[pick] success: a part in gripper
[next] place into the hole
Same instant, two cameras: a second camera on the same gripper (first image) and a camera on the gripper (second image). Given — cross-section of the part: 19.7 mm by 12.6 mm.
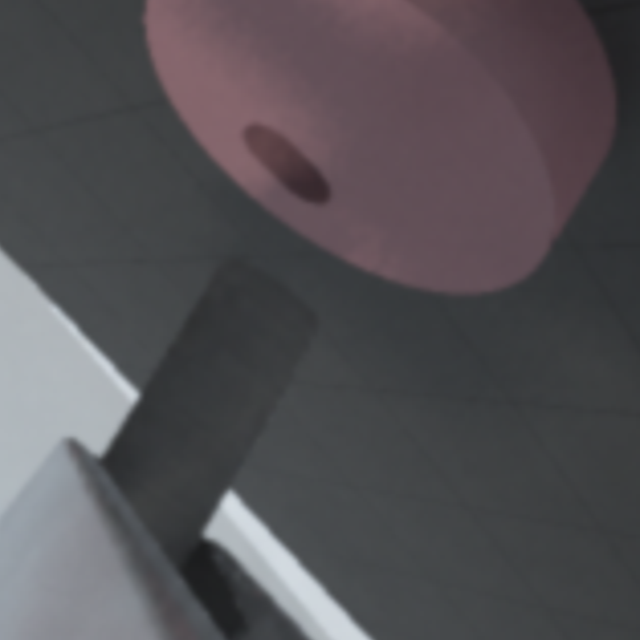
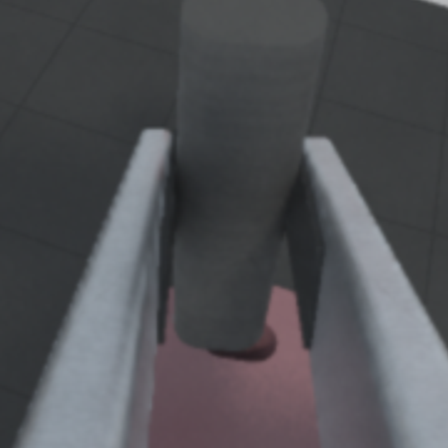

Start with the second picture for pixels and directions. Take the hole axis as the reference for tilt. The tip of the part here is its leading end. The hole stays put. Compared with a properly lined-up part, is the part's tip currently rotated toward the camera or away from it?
The tip is rotated 5° away from the camera.

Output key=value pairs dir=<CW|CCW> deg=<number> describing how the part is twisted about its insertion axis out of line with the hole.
dir=CCW deg=4

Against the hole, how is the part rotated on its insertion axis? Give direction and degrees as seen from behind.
Anticlockwise 4°

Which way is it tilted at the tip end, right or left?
right

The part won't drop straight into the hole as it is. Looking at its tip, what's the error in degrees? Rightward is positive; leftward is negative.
+4°

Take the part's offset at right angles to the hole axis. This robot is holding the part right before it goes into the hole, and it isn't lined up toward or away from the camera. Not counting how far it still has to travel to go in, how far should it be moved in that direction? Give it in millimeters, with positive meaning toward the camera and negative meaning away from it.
-13.9 mm

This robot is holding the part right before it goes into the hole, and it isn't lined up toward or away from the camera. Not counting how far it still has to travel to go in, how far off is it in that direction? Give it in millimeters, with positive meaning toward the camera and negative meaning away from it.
+13.9 mm

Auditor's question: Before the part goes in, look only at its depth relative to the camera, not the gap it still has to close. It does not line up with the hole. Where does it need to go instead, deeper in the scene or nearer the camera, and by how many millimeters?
Deeper in the scene, 13.9 mm

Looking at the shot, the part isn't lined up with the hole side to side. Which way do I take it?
Right
